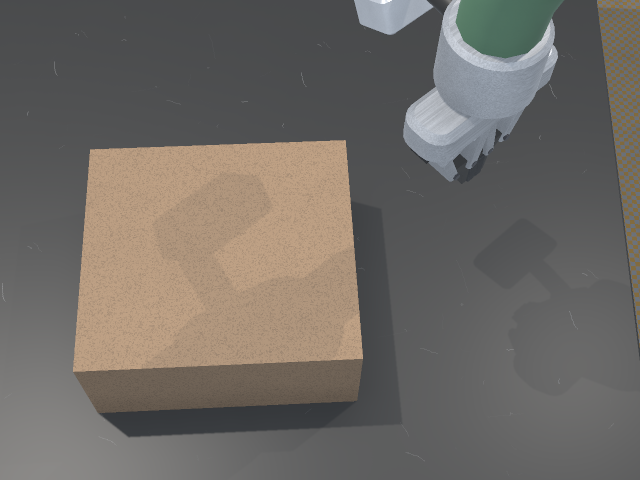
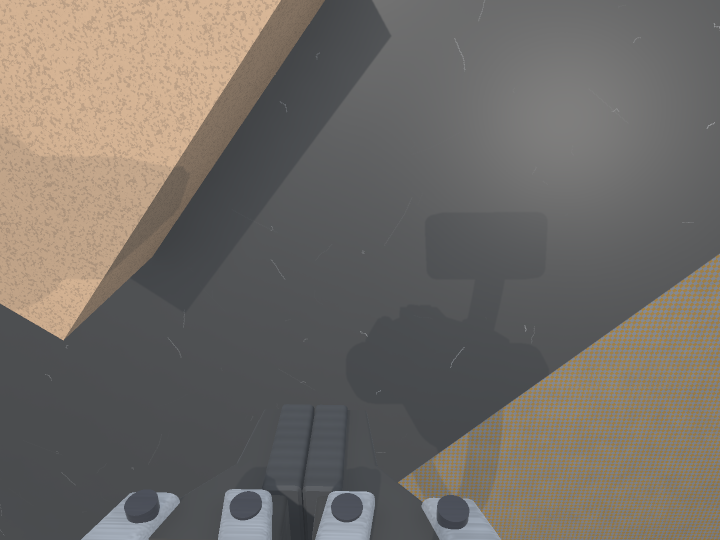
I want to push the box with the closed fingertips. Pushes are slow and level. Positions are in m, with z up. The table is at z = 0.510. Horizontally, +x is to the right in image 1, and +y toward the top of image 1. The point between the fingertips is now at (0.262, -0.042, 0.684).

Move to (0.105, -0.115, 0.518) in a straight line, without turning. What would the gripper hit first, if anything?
The box
